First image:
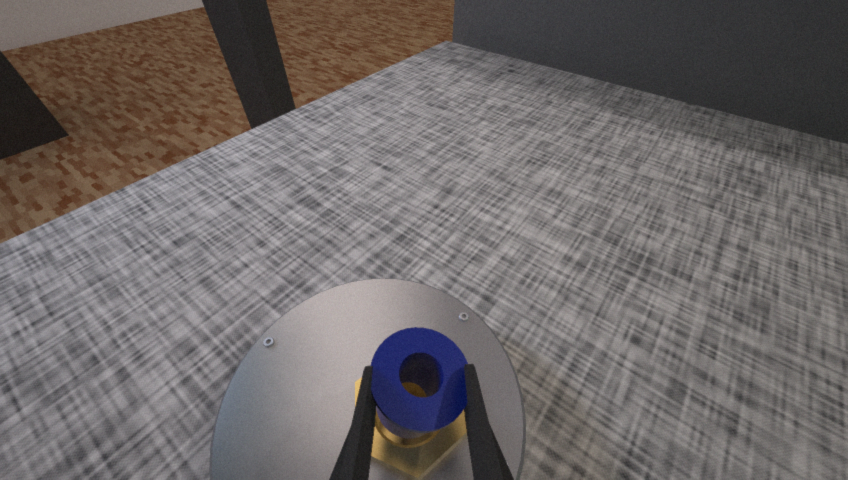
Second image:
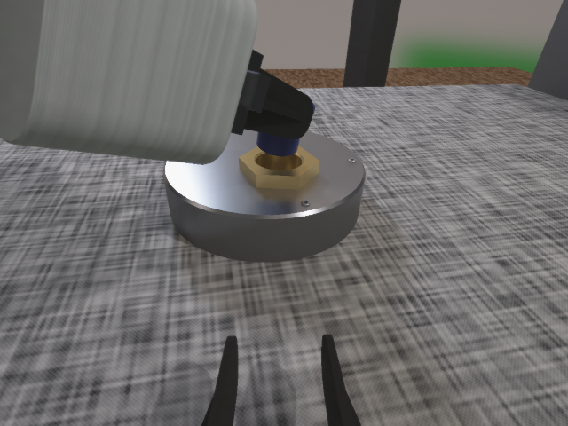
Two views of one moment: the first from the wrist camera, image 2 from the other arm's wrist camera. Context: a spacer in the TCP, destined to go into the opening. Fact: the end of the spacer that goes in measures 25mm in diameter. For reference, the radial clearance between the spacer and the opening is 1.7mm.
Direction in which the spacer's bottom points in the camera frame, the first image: [-0.19, 0.67, 0.72]
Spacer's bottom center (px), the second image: [277, 144]

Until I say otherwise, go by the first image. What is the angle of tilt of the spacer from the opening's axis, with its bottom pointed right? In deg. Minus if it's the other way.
-10
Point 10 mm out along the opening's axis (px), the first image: [408, 396]
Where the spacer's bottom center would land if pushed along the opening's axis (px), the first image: [409, 410]
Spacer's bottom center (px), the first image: [408, 401]
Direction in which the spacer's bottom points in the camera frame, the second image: [-0.17, 0.74, 0.65]
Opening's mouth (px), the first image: [409, 404]

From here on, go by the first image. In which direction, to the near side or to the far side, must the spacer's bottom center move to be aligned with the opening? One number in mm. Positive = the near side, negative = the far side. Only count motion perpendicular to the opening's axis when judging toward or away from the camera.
-2

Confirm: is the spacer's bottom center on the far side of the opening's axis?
No
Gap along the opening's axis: 10 mm
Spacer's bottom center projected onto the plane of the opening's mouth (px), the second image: [276, 160]
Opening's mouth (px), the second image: [279, 158]
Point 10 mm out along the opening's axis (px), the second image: [279, 143]
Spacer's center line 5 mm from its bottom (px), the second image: [278, 137]
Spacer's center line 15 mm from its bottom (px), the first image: [415, 387]
